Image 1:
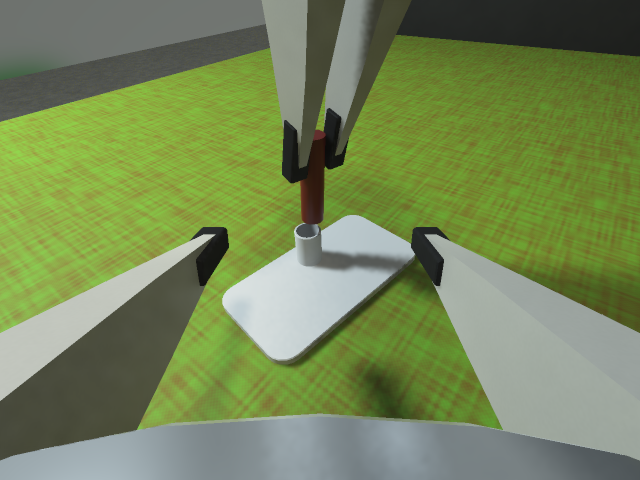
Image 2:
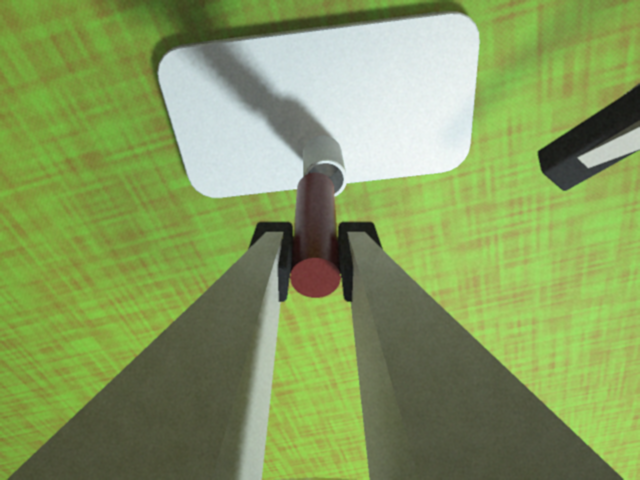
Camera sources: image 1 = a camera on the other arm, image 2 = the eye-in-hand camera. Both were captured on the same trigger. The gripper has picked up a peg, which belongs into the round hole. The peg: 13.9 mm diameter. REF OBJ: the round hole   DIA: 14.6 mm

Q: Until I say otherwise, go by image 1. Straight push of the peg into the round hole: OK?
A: Not yet. Tilt the peg's rear end 2° to the left, pivoting on its tip. Shift the peg 4 mm to the left and 2 mm toward the viewer. Then push it straight in.
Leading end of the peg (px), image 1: (312, 217)
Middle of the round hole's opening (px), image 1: (307, 230)
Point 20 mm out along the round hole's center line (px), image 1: (305, 204)
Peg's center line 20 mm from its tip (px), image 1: (312, 190)
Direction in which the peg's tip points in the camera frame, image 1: [-0.01, 0.75, 0.66]
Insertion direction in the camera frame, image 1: [0.03, 0.76, 0.65]
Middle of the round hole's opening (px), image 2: (325, 180)
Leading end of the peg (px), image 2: (315, 189)
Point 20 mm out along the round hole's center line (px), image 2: (327, 206)
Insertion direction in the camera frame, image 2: [-0.03, -0.57, 0.82]
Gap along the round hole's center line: 8 mm
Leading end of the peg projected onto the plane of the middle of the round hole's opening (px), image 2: (314, 179)
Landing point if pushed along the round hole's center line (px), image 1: (313, 228)
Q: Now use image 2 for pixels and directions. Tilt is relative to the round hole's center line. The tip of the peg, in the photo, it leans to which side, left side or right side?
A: right
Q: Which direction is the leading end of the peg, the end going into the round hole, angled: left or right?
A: right
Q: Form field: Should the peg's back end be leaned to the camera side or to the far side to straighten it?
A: The back end should be leaned 2° to the far side.
